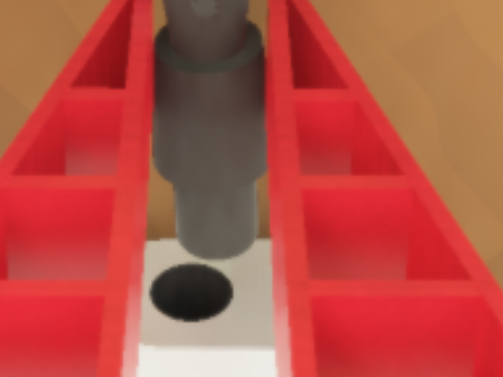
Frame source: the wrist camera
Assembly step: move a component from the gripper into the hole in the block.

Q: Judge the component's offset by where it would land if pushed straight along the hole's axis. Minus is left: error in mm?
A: 4 mm

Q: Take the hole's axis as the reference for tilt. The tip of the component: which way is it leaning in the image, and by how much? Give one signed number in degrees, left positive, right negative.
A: -3°

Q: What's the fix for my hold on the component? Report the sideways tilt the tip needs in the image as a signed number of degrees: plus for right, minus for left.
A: -3°

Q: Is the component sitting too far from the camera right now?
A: No
